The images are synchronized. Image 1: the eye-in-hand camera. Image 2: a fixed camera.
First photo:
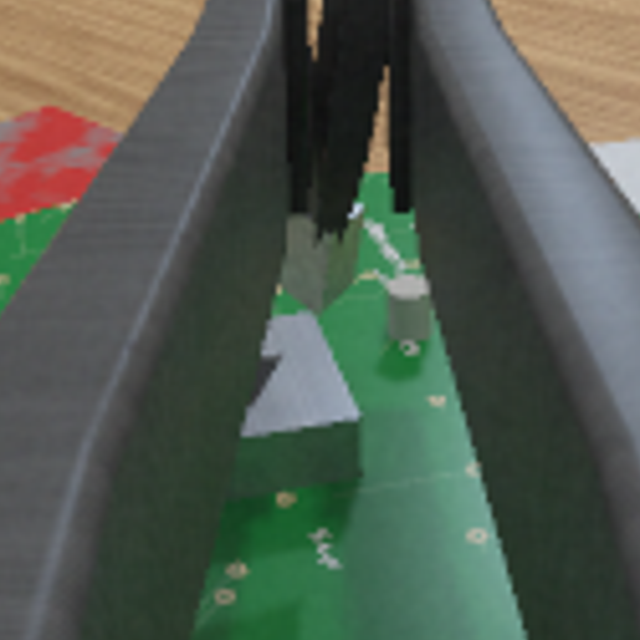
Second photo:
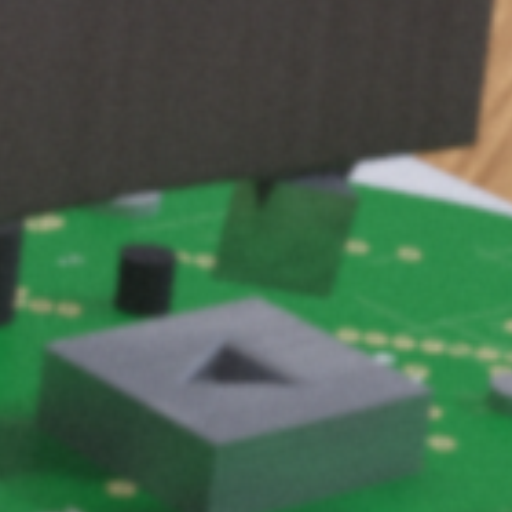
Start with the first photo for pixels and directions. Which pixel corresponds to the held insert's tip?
(313, 293)
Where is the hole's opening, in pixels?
(241, 375)
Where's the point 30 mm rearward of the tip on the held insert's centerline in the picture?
(353, 25)
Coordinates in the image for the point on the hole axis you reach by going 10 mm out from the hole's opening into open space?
(237, 294)
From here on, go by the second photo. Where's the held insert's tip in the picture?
(266, 272)
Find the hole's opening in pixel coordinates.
(238, 367)
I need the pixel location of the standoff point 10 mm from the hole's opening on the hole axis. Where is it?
(253, 251)
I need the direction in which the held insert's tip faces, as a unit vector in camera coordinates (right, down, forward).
[-0.18, 0.82, 0.54]
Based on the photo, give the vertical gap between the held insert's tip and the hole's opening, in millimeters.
11.9 mm
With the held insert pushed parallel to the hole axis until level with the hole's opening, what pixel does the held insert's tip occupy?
(247, 413)
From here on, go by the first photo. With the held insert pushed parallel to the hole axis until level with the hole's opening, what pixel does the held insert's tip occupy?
(316, 391)
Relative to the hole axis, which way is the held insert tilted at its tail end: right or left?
right
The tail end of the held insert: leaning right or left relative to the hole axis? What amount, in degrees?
right, 10°
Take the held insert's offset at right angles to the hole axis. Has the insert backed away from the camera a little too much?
No
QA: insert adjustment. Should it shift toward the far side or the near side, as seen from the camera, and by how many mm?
Far side, 4.1 mm
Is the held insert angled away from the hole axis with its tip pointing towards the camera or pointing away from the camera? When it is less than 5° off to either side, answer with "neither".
neither
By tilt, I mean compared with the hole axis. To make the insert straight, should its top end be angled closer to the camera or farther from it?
It should be angled closer to the camera.
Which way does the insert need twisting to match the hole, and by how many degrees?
Counterclockwise, 6°
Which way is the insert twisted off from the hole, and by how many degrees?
Clockwise, 6°
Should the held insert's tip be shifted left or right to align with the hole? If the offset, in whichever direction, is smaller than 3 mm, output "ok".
left
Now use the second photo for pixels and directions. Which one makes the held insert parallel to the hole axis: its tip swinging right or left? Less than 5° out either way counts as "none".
right
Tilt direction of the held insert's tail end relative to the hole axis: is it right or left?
right
